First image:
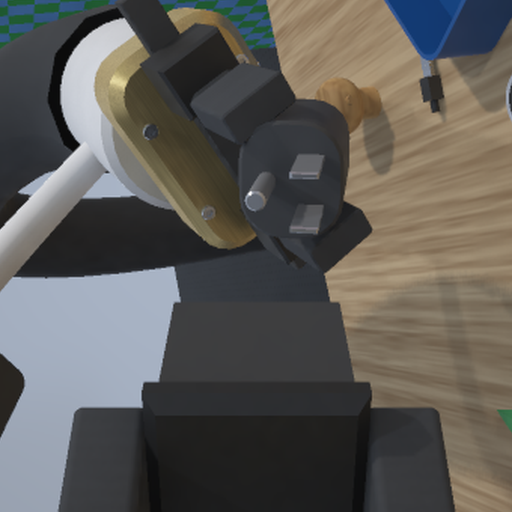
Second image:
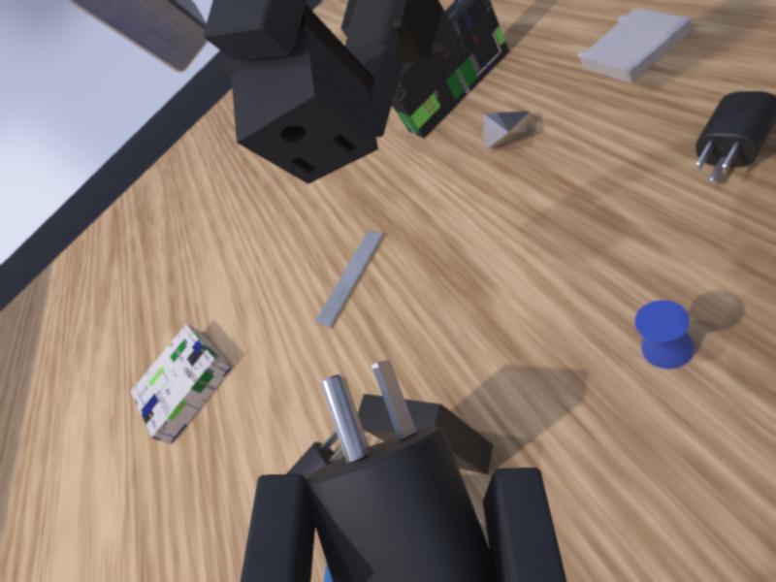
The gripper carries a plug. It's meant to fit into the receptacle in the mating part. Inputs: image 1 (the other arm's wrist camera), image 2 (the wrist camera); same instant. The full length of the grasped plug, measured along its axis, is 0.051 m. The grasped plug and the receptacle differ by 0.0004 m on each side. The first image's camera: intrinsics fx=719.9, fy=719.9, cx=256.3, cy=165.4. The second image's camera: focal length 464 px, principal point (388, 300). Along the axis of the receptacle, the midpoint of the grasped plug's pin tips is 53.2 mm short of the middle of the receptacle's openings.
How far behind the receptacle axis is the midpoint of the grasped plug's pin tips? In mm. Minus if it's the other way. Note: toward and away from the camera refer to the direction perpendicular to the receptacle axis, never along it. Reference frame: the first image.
-2.5
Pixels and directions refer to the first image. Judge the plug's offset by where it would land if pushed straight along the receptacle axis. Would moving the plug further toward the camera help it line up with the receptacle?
No
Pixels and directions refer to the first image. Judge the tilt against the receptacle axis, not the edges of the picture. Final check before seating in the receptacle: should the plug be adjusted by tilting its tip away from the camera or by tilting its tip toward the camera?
It should be adjusted by tilting its tip 8° away from the camera.
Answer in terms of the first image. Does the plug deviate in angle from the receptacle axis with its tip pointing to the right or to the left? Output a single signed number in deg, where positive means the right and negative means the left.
-9
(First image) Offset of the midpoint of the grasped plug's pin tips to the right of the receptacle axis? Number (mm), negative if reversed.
5.5
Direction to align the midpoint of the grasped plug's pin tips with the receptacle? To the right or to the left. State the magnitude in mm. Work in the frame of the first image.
Left, 5.5 mm
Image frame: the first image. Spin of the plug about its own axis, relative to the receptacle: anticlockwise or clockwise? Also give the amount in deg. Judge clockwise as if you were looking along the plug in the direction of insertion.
Clockwise, 1°
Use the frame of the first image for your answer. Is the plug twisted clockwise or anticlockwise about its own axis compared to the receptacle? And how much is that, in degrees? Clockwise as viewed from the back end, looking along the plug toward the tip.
Clockwise, 1°
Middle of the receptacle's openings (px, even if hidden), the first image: (256, 363)
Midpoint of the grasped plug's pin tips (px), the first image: (281, 202)
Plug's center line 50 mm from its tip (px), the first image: (304, 150)
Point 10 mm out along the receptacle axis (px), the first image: (256, 326)
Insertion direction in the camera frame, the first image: [0.00, 0.38, -0.93]
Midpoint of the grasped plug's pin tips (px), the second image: (345, 373)
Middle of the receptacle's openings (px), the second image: (311, 146)
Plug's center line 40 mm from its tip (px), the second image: (411, 562)
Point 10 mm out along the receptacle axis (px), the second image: (316, 183)
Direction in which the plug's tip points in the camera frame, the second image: [-0.35, -0.92, 0.18]
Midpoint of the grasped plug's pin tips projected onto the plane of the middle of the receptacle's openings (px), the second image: (316, 160)
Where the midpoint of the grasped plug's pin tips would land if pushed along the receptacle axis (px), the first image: (291, 349)
